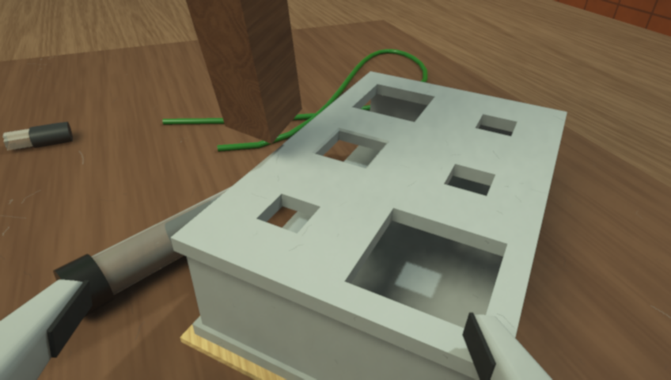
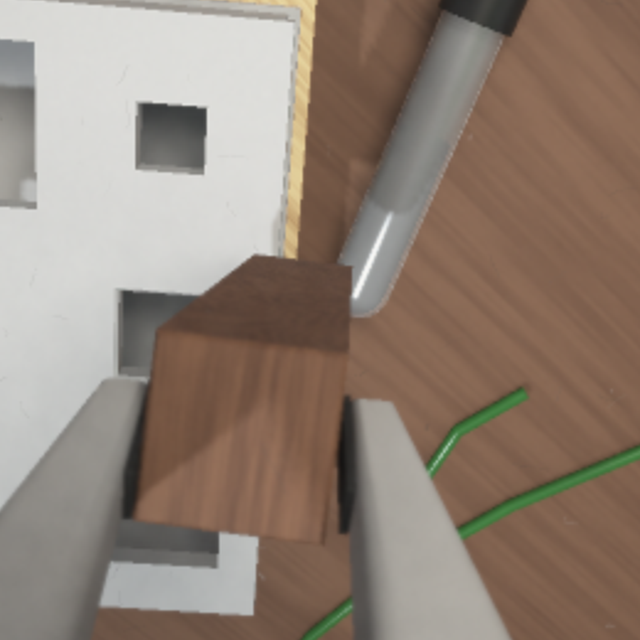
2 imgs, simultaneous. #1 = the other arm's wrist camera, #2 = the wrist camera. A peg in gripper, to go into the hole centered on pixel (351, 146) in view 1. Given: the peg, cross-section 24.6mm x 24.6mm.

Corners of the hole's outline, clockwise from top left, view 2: (118, 291), (213, 298), (209, 383), (116, 377)
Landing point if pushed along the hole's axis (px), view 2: (299, 287)
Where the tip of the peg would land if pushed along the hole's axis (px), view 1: (266, 144)
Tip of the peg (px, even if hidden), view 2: (297, 308)
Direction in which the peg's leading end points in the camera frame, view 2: [0.02, -0.02, 1.00]
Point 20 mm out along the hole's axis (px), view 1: (353, 107)
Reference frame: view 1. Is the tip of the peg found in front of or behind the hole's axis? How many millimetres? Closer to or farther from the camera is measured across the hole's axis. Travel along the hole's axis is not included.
2.4 mm behind
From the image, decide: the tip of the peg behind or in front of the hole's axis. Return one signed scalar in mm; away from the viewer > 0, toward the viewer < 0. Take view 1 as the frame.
2.4
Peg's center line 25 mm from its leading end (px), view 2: (289, 326)
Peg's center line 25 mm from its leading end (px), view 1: (254, 71)
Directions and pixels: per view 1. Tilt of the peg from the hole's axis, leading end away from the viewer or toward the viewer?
Away
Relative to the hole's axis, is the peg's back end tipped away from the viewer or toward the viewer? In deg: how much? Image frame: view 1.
14° toward
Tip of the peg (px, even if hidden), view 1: (264, 118)
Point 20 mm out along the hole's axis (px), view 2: (149, 374)
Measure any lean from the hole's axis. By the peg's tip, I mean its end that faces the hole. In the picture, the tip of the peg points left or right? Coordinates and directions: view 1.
right
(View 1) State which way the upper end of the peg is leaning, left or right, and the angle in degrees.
Left, 5 degrees
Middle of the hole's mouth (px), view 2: (164, 338)
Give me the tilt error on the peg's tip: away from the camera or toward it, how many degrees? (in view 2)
Away from the camera, 14°
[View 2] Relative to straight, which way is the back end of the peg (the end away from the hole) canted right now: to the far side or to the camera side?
Camera side
